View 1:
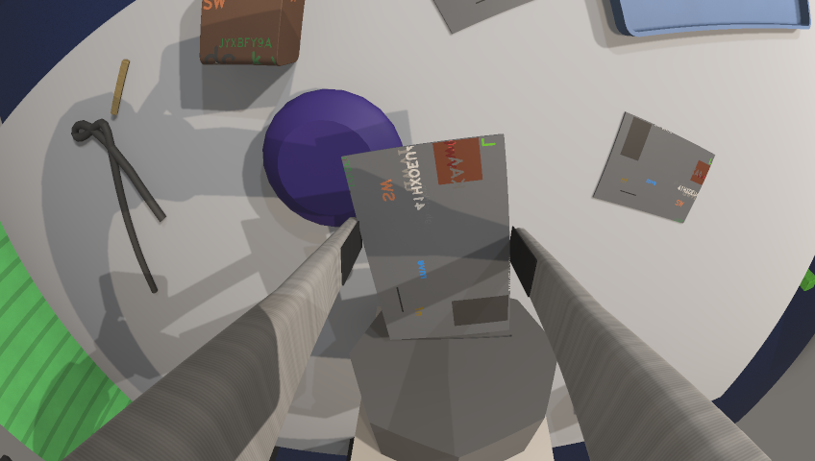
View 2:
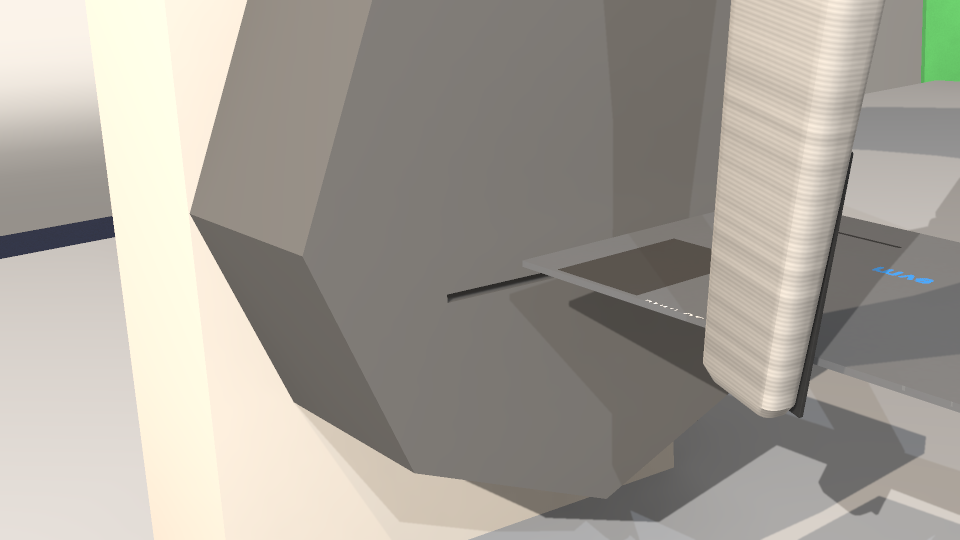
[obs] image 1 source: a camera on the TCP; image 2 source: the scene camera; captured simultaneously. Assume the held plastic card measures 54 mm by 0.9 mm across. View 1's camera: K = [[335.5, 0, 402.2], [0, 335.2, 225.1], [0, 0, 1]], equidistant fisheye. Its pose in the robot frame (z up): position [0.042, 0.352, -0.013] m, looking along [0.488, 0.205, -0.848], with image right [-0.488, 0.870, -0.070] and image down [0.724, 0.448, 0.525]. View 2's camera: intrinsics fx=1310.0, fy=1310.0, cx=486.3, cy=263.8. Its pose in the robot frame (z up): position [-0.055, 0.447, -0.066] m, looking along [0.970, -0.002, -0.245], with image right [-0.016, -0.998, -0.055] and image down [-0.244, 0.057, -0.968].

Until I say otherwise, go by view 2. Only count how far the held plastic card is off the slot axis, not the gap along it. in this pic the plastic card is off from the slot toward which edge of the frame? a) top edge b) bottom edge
a
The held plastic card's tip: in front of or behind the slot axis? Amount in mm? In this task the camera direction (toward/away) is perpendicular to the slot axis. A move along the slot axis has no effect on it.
1.4 mm behind
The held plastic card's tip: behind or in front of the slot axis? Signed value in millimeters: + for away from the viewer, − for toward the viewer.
1.4
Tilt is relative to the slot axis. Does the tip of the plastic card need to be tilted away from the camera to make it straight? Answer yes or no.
yes
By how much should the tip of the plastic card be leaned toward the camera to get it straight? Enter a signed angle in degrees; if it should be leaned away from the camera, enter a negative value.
-8°
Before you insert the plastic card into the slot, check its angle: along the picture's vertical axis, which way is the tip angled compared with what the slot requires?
Up
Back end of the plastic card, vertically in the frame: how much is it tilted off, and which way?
2°, down
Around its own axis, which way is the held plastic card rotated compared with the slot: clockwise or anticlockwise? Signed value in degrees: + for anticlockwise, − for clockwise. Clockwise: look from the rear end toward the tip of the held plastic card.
-1
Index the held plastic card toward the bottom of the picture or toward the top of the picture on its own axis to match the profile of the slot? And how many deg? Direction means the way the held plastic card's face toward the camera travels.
1° down
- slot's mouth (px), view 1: [456, 337]
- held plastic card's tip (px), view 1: [449, 335]
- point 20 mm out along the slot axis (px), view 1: [458, 309]
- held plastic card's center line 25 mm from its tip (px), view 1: [443, 293]
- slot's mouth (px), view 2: [594, 264]
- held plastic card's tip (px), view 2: [654, 229]
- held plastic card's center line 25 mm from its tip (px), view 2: [790, 266]
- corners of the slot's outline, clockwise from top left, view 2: [453, 293], [716, 232], [716, 240], [453, 301]
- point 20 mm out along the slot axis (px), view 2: [681, 288]
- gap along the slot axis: 9.8 mm
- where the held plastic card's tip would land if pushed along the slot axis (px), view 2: [612, 219]
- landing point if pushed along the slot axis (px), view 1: [448, 348]
